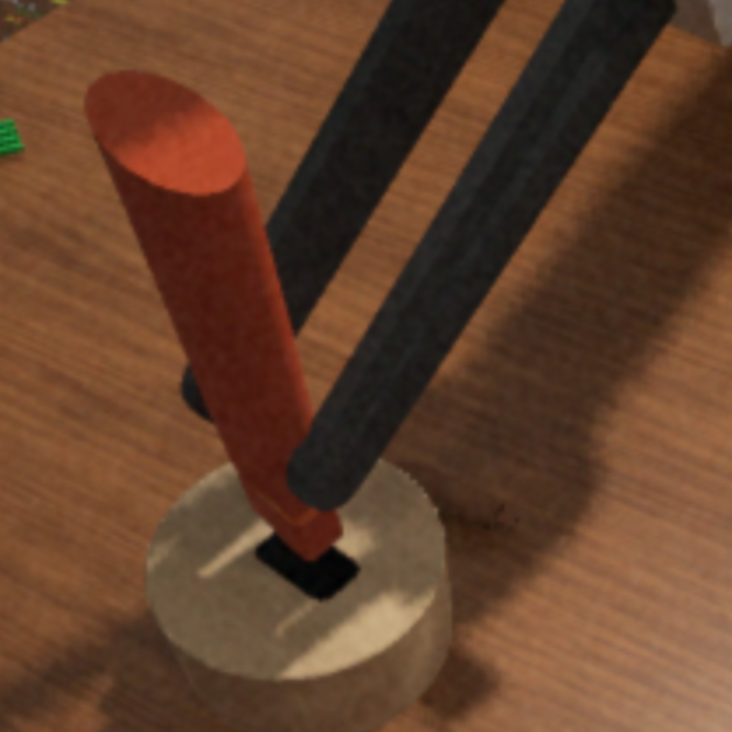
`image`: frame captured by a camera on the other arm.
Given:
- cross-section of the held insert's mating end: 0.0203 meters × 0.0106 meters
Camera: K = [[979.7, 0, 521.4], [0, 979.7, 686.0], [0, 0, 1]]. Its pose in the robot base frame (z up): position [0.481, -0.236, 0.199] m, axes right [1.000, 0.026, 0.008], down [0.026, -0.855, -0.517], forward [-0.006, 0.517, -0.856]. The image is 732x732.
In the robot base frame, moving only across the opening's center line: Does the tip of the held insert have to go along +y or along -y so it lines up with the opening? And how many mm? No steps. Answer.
-y, 1 mm
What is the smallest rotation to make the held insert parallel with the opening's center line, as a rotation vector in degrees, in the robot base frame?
[-8, -1, 0]
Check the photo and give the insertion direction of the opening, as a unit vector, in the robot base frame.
[0.00, 0.00, -1.00]
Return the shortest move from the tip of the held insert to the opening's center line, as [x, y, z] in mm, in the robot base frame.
[0.0, -1.1, 0.0]
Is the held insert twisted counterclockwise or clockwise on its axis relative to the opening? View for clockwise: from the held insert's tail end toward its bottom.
clockwise
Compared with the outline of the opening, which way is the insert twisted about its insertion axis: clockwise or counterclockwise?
It's twisted clockwise.
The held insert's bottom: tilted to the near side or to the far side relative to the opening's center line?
far side
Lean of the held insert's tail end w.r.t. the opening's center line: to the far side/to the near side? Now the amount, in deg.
near side, 7.9°
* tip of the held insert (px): [297, 520]
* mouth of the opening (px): [307, 560]
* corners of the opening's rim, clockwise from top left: [247, 552], [292, 516], [366, 568], [322, 607]
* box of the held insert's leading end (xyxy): [249, 478, 346, 563]
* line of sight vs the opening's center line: 40.0°
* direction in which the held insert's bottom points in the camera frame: [-0.02, 0.39, 0.92]
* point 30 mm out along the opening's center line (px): [279, 462]
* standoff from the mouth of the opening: 12 mm
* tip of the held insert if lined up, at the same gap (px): [296, 524]
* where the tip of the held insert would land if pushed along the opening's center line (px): [307, 556]
